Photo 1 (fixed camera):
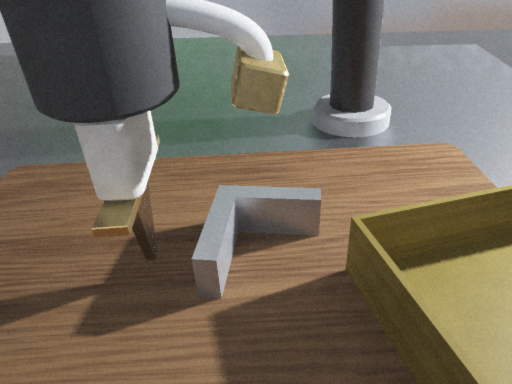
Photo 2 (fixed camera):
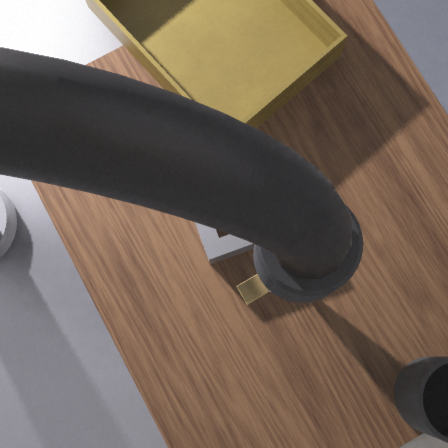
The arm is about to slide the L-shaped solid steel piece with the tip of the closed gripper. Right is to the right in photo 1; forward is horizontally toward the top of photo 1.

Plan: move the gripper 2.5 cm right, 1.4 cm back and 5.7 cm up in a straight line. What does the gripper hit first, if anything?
Nothing
